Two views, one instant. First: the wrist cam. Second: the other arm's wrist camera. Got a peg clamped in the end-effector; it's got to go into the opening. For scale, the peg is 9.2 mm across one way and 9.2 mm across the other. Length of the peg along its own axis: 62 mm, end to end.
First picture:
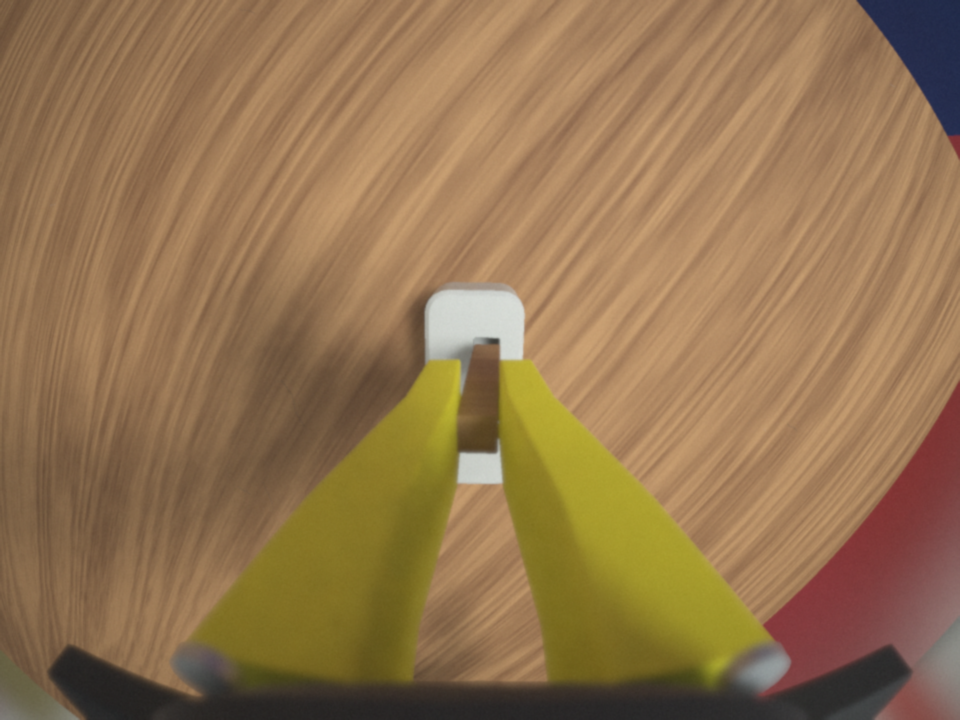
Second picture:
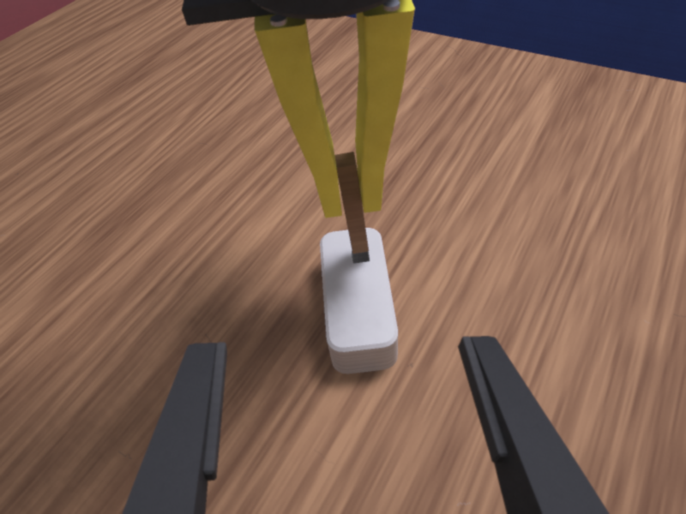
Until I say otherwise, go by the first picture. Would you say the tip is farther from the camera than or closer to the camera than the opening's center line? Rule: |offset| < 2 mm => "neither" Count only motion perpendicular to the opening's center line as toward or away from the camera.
neither
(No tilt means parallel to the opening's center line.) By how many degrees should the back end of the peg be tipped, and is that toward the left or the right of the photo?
3°, toward the right.
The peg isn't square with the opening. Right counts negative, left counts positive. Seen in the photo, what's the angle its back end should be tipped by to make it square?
-3°
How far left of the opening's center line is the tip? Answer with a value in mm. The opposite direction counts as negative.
-0.1
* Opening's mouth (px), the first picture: (486, 350)
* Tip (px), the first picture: (487, 357)
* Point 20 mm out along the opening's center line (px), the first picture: (487, 366)
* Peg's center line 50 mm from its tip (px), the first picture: (479, 413)
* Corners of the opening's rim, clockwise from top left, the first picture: (473, 337), (499, 338), (499, 363), (473, 362)
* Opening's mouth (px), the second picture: (360, 255)
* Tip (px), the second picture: (359, 246)
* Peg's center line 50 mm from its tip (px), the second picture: (348, 179)
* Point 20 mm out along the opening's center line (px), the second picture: (358, 232)
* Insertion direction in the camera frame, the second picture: [0.08, 0.62, 0.78]
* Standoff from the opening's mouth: 8.5 mm
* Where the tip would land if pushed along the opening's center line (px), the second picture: (360, 255)
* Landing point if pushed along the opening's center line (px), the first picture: (486, 350)
